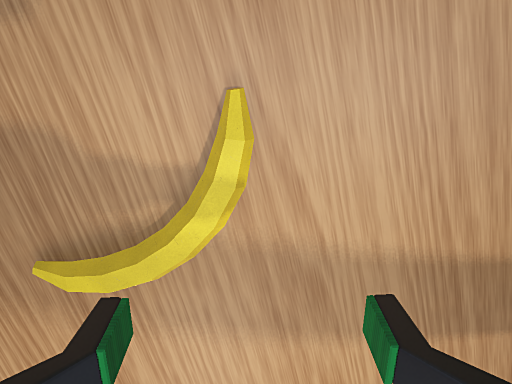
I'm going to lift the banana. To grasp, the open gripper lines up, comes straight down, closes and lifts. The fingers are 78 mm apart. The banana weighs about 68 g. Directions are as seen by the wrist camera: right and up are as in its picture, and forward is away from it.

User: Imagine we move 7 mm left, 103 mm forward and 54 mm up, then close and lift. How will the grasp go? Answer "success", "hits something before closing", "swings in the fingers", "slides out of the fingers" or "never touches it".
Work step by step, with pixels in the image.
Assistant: Open fingertips: (174, 170) and (305, 169)
Their height above the table: 6 mm
Way in: clear.
The fingers overlap it by 17 mm from their tips.
Width at the pads: 32 mm
Once gripped, the pads press on it about 5° from head-on.
Weight: about 68 g
Center of mass: (166, 229), 51 mm horizontally from the middle of where it's gripped
The pads can hold that.
Answer: success
